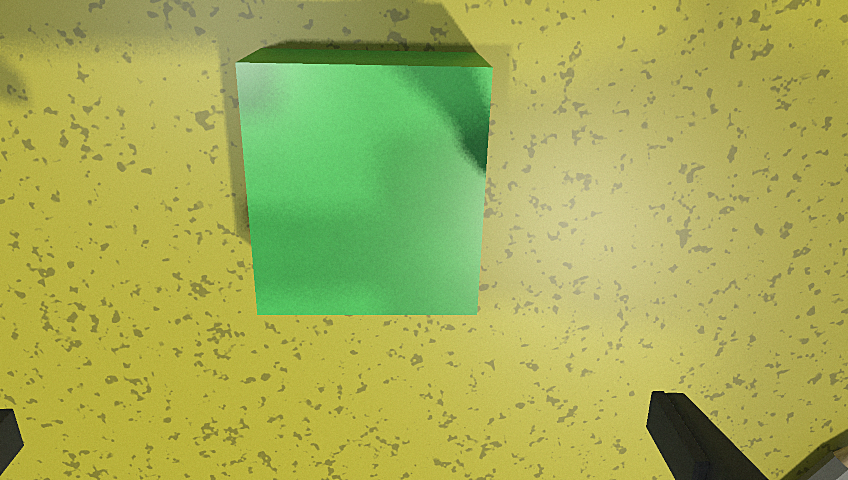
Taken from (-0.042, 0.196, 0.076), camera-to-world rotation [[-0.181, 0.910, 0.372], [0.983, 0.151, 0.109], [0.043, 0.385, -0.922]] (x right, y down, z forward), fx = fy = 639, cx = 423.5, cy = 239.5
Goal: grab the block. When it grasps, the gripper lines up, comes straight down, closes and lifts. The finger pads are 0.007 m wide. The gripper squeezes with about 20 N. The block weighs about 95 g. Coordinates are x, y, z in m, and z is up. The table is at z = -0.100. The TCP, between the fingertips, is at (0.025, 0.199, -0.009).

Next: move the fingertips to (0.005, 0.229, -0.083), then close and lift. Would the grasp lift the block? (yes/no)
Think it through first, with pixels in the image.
Open fingertips: (292, 191) and (676, 186)
Their height above the table: 0.017 m
Way in: a finger hits the block at (276, 194).
Answer: no

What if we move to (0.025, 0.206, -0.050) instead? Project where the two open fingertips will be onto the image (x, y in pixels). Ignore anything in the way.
(157, 308) and (613, 298)

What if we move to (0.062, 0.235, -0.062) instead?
(282, 423) and (661, 412)

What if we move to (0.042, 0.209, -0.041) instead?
(156, 397) and (617, 385)

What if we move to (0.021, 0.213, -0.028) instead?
(155, 350) and (690, 337)
